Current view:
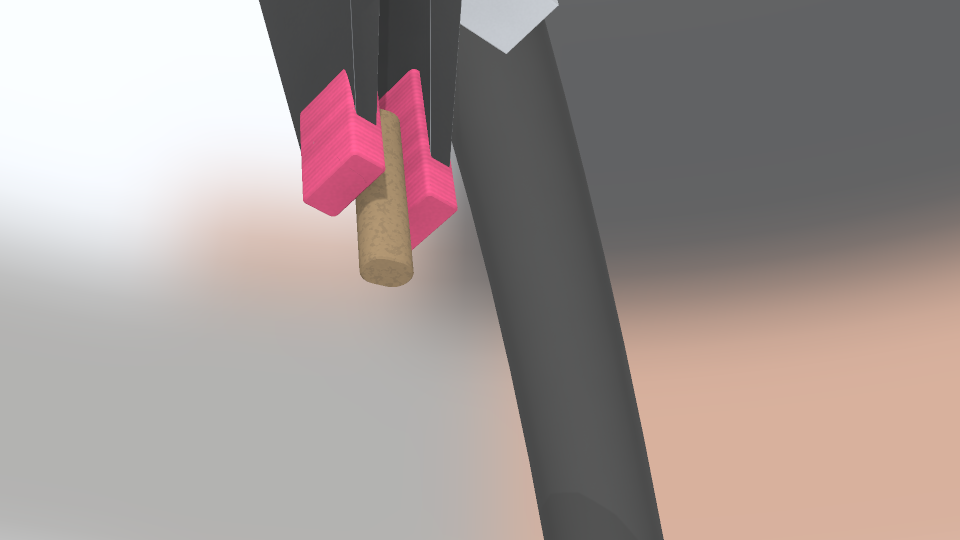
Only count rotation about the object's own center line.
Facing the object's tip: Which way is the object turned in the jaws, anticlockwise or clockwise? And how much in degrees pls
anticlockwise, 18°
